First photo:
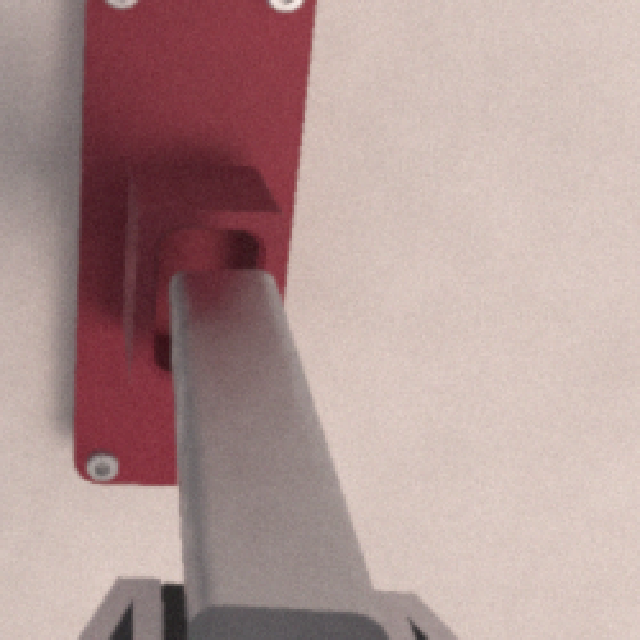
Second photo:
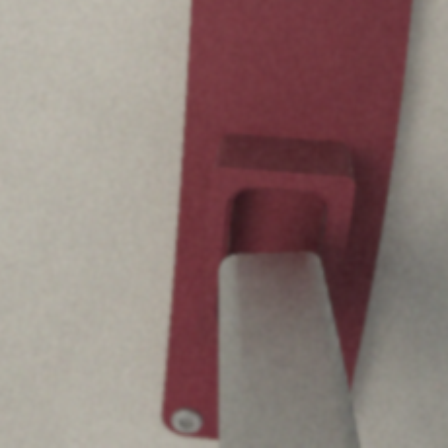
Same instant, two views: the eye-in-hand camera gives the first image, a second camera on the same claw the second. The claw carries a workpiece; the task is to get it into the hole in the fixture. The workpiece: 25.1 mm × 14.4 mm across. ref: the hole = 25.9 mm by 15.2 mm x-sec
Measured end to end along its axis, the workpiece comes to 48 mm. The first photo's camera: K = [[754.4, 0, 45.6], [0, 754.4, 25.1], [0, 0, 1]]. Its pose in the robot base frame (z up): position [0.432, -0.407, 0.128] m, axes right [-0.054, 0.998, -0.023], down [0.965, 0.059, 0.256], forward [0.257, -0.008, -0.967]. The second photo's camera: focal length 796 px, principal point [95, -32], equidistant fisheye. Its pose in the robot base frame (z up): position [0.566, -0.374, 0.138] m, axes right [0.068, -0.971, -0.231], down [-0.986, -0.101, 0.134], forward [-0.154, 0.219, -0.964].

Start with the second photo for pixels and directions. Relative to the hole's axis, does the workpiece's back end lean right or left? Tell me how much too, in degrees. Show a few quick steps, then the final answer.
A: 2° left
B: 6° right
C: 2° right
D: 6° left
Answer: Leading end at [268, 324]
20 mm back along its center line: [277, 416]
If it were straight, that would be at [261, 409]
The difference has a component of 16.5 px right
At about 8.04 px/mm, that's 16.5 / 8.04 = 2.1 mm
Its back end leans asin(2.1 / 20) = 6° that way, so its leading end points left
=> B

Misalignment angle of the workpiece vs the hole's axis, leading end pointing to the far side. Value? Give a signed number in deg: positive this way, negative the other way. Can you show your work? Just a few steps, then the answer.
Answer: If it were straight, the workpiece would be seen about 33° from end-on
It's seen about 37° from end-on
Its back end leans 37 - 33 = 4° to the far side, so its leading end points to the near side
=> -4

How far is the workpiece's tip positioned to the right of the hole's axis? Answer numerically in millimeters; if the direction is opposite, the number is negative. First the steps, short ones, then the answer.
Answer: Leading end at [268, 324], hole at [272, 266]
Gap along the axis ≈ 13.7 mm
Pushed straight in, it lands at [271, 278]
Its miss has a component of 0.4 px left
Scale that way ≈ 6.22 px/mm
Offset = 0.4 / 6.22 = 0.1 mm
=> -0.1

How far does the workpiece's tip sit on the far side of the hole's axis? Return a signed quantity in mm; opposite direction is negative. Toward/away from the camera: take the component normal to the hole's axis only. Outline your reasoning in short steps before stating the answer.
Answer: The second photo: leading end at [268, 324], hole at [272, 266]
The first photo: leading end at [224, 353], hole at [205, 306]
Let g be the gap along the axis, d the offset away from the second photo's camera, and s the offset to the right in the second photo
s ≈ -0.1 mm
In the second photo it looks 8.7 mm out along the axis: 0.48 g + 0.88 d = 8.7
In the first photo it looks 6.3 mm out along the axis: 0.59 g - 0.78 d - 0.2 s = 6.3
Solving: g = 13.8 mm, d = 2.4 mm
=> +2.4

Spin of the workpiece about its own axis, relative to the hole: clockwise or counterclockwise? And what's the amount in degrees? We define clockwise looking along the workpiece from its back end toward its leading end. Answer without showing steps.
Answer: 5° counterclockwise

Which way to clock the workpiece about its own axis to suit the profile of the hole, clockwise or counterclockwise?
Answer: Clockwise
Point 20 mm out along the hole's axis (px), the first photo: [233, 401]
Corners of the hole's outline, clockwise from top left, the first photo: [161, 231], [261, 234], [247, 378], [152, 375]
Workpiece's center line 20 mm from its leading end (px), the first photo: [242, 463]
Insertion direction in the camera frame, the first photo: [0.02, -0.26, 0.97]
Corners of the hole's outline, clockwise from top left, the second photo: [233, 189], [330, 197], [308, 336], [218, 328]
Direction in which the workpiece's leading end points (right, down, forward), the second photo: [0.13, -0.20, 0.97]
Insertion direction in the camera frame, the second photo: [0.23, -0.13, 0.96]
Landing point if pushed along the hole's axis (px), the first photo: [206, 293]

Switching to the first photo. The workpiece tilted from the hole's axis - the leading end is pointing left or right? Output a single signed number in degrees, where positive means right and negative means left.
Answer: +5

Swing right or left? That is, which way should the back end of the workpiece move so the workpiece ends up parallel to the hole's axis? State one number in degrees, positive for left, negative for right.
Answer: -5

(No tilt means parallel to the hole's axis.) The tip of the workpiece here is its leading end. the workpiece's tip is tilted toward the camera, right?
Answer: no

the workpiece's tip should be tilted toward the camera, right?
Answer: yes
